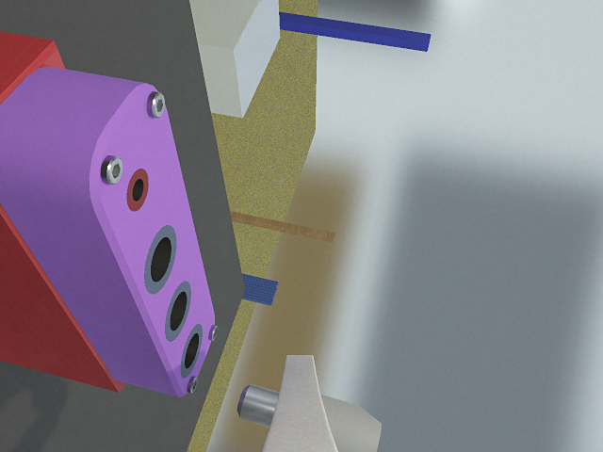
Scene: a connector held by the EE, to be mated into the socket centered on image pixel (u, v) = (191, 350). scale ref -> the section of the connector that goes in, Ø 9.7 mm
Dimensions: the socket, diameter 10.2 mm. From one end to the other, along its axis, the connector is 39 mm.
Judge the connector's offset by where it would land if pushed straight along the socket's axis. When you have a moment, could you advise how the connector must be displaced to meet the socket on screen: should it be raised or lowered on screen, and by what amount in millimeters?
Raised, 9.4 mm
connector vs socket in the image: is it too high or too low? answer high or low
low
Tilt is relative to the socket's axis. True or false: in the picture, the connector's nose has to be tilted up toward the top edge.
False
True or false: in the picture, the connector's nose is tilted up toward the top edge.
True
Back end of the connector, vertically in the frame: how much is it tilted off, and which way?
2.5°, down
